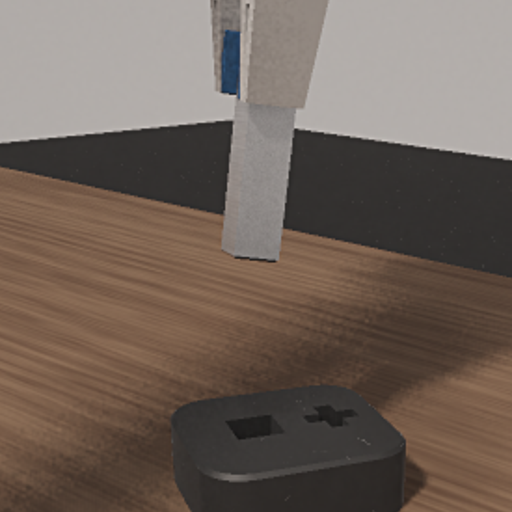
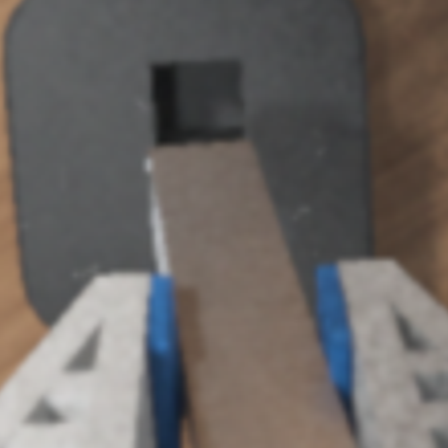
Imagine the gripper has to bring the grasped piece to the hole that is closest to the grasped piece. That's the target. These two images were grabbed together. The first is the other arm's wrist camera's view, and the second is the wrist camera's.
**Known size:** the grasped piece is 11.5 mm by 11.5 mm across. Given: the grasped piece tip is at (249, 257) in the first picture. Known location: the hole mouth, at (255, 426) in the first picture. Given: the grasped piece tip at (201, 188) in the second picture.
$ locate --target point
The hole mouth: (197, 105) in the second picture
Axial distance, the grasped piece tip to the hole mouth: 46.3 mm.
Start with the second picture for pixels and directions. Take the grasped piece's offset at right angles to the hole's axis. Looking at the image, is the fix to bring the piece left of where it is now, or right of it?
The fix is to bring it left.
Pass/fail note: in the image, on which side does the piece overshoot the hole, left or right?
Right
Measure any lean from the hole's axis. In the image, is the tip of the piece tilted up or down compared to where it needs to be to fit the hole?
up
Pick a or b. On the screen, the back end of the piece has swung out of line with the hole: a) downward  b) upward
a
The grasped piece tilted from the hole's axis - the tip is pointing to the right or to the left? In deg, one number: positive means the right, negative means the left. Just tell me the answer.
-6
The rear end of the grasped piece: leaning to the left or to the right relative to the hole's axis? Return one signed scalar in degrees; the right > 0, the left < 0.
6
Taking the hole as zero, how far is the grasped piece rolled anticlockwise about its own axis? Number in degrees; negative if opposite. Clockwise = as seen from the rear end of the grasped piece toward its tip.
0
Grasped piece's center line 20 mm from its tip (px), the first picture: (257, 176)
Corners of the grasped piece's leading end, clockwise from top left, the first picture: (224, 252), (262, 256), (274, 262), (235, 258)
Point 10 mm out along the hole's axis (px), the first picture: (253, 392)
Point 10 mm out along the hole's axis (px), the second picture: (196, 120)
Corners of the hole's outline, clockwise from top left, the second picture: (149, 63), (241, 58), (246, 148), (155, 152)
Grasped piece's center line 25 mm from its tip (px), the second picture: (226, 291)
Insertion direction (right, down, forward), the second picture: [-0.11, -0.10, 0.99]
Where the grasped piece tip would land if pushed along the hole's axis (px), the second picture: (204, 106)
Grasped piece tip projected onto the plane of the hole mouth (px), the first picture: (254, 425)
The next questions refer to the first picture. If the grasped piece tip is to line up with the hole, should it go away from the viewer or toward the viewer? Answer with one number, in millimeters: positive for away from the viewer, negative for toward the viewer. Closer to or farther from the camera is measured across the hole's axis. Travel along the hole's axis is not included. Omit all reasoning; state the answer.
-1.0
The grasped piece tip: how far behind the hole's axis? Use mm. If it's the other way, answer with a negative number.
1.0
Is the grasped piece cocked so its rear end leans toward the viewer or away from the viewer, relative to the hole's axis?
Away
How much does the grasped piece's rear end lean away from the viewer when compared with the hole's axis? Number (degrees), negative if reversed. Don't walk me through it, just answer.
8
